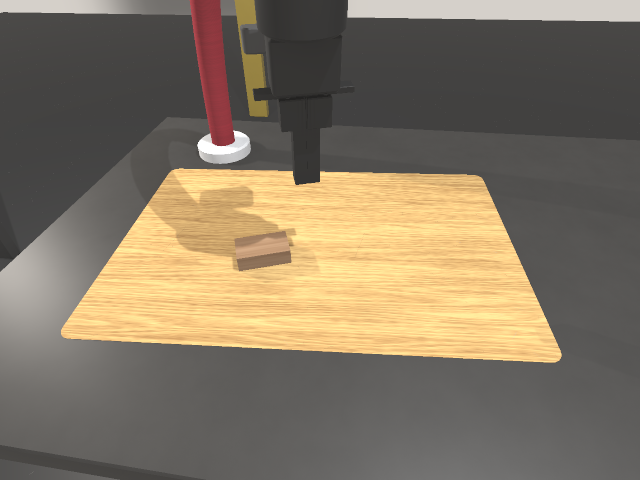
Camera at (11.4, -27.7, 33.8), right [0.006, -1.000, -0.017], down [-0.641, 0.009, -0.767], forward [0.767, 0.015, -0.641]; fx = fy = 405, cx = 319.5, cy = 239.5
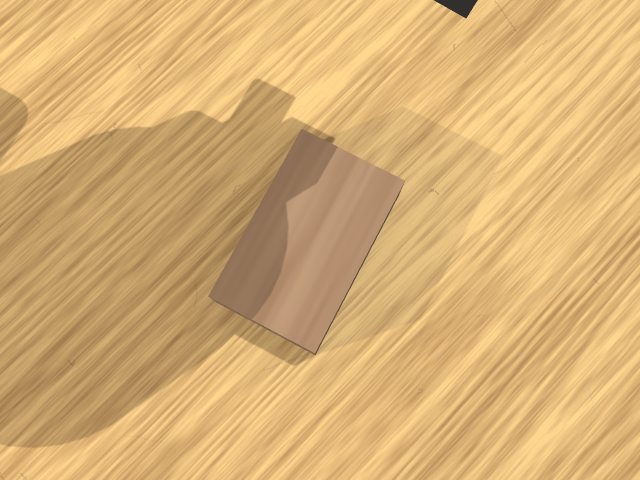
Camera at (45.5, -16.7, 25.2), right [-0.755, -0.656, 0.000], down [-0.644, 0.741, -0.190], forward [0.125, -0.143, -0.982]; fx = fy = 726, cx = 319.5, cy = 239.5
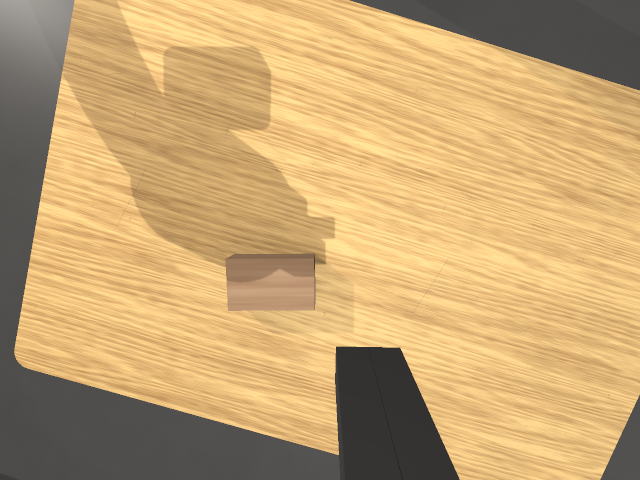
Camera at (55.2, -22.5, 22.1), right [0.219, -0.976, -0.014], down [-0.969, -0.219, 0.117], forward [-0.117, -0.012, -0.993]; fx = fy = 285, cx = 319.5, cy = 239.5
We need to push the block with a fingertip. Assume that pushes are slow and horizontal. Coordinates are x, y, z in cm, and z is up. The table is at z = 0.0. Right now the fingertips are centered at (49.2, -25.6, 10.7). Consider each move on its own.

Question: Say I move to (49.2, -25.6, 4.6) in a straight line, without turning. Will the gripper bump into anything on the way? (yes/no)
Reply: no

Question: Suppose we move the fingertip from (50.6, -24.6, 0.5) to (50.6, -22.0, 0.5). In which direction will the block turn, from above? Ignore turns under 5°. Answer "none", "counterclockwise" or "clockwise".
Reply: counterclockwise

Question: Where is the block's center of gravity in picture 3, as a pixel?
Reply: (272, 281)
